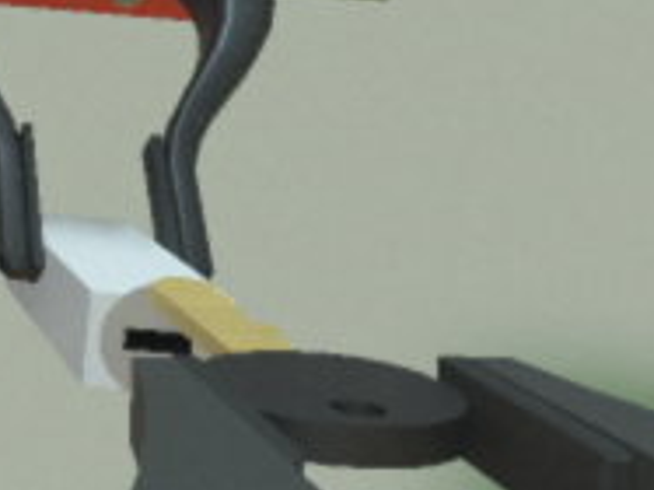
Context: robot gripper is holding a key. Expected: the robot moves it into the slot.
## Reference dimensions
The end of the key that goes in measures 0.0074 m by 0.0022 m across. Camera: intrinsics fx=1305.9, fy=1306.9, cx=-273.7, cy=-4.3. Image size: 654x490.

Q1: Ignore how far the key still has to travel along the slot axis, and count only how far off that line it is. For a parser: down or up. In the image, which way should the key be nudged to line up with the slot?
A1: down

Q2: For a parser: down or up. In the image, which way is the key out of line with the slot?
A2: up

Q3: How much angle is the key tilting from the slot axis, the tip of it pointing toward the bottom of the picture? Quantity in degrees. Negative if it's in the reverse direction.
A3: 1

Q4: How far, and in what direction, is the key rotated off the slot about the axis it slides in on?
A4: 5 degrees counterclockwise

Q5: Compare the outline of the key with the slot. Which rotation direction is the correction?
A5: Clockwise

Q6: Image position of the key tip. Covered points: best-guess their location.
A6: [174, 286]

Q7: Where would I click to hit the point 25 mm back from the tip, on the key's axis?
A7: [256, 349]

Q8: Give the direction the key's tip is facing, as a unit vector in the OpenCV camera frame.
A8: [0.04, -0.01, 1.00]

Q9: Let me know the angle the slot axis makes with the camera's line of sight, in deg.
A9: 24

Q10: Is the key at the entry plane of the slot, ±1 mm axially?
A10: No

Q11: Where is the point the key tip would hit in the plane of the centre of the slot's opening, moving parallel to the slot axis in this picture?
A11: [165, 279]

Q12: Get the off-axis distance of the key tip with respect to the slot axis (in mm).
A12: 7.2
